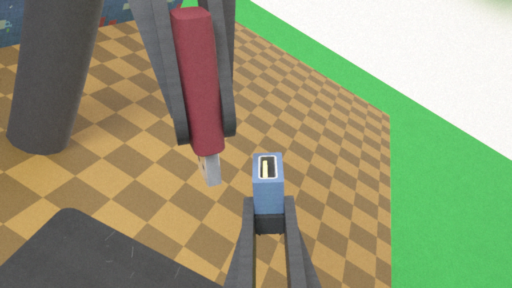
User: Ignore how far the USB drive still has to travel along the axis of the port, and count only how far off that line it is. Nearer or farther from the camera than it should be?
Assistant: nearer
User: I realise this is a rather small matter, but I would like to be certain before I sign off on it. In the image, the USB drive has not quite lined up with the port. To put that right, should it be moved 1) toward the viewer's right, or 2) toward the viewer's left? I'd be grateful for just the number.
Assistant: 1
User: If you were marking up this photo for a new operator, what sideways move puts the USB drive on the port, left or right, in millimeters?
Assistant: Right, 19.2 mm
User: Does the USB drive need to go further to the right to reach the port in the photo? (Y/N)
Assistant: Y
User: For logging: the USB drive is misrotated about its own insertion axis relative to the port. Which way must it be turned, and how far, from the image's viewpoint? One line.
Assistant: clockwise 22 degrees
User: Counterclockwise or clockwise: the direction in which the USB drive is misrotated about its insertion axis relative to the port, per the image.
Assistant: counterclockwise
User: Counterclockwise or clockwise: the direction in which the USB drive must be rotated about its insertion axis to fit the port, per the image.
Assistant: clockwise
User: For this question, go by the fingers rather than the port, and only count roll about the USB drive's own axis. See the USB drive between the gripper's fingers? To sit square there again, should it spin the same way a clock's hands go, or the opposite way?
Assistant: It should spin the same way as a clock's hands, by 6°.
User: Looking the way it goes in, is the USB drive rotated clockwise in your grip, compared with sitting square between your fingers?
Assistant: No
